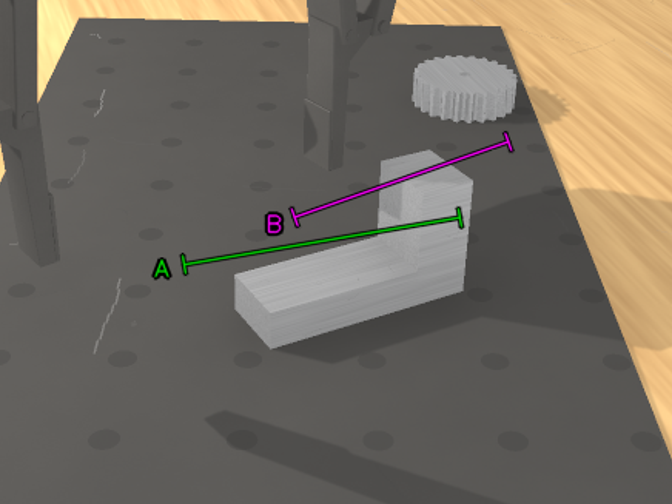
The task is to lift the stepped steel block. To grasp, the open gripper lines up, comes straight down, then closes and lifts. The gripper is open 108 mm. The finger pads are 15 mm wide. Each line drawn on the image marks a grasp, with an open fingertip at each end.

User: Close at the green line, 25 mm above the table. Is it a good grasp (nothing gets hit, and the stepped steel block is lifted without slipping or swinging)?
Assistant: Yes.
